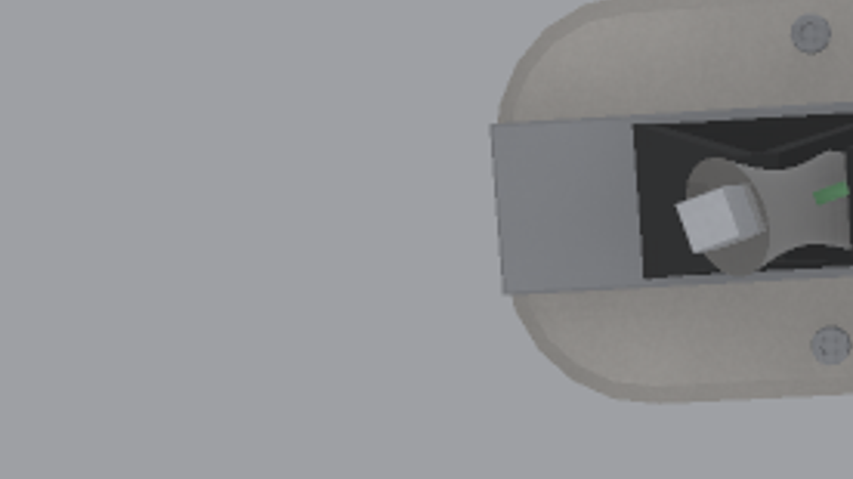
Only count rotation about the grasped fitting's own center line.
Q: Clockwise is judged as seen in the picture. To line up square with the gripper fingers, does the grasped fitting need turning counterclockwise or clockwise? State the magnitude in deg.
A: Clockwise, 17°

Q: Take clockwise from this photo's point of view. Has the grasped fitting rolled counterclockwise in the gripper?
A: Yes

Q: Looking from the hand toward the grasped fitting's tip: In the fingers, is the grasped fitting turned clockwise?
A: Yes

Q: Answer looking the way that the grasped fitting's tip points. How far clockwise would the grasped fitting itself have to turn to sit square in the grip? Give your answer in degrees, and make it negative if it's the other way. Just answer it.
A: -17
